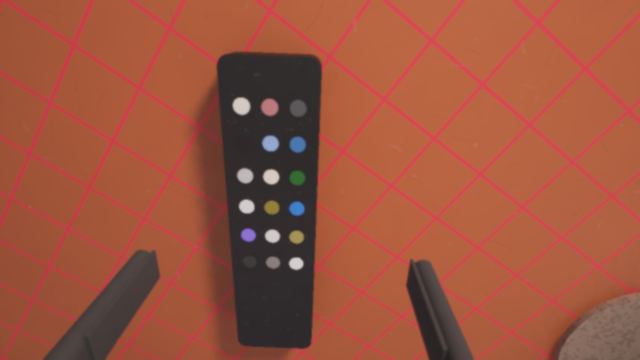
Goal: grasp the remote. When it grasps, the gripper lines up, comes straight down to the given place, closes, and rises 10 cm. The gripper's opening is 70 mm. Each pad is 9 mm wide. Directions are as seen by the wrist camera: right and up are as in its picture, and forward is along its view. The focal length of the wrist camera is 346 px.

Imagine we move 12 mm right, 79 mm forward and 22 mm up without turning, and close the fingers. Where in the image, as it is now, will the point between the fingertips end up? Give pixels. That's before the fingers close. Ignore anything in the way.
(323, 186)

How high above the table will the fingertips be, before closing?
3 mm

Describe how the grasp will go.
A finger hits the remote on the way in.
